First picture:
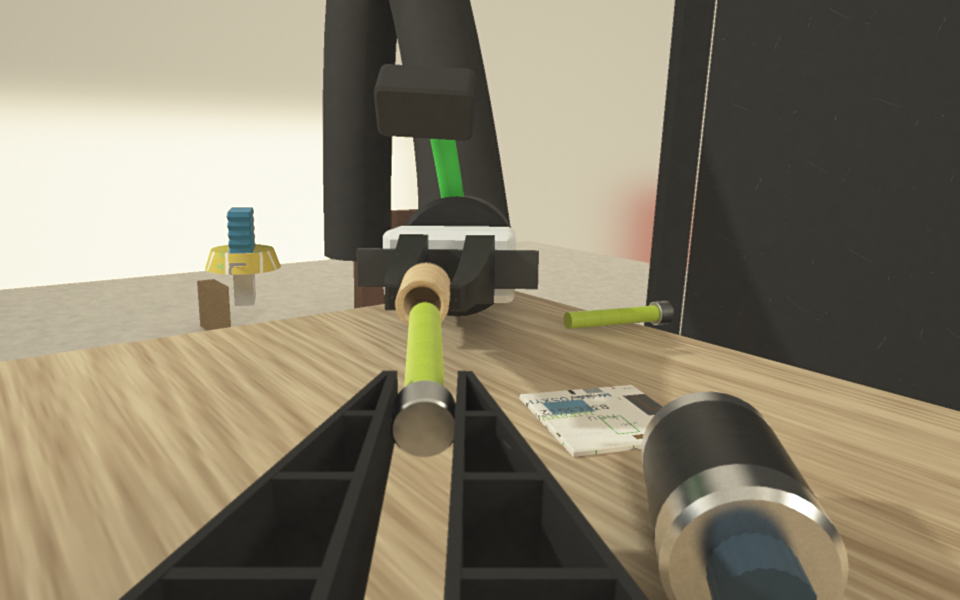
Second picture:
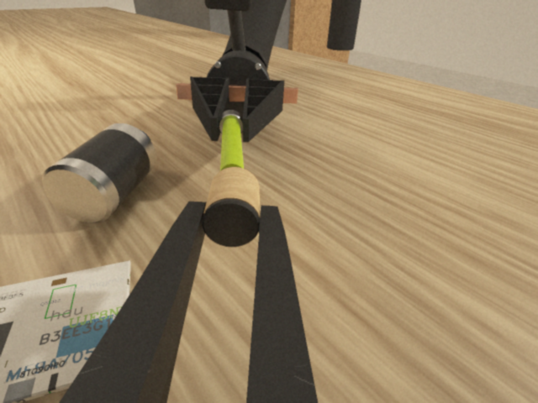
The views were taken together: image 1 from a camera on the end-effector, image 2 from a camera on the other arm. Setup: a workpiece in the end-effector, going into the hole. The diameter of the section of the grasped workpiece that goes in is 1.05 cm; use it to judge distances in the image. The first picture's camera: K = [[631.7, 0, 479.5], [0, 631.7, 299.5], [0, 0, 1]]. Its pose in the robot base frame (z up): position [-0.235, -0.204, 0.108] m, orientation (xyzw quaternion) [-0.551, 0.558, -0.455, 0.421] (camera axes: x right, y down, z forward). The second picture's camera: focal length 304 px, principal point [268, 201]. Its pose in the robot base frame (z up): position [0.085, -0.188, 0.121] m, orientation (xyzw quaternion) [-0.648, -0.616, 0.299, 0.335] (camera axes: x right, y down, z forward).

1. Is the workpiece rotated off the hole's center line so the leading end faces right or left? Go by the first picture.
left

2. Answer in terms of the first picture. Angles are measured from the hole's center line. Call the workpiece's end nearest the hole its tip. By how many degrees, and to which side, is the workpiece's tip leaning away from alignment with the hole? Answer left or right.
3.9 degrees, left

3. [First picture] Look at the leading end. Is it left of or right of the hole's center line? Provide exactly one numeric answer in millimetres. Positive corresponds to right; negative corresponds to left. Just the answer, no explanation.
1.9
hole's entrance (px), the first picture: [421, 305]
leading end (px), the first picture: [425, 317]
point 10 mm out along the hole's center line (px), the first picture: [419, 314]
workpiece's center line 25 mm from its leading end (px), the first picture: [424, 345]
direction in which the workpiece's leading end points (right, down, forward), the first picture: [-0.08, -0.31, 0.95]
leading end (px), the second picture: [232, 174]
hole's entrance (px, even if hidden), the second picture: [235, 188]
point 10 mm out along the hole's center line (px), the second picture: [236, 176]
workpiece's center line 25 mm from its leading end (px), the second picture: [231, 152]
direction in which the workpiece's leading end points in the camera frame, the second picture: [0.11, 0.53, -0.84]
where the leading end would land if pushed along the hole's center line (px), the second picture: [230, 188]
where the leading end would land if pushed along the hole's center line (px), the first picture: [427, 305]
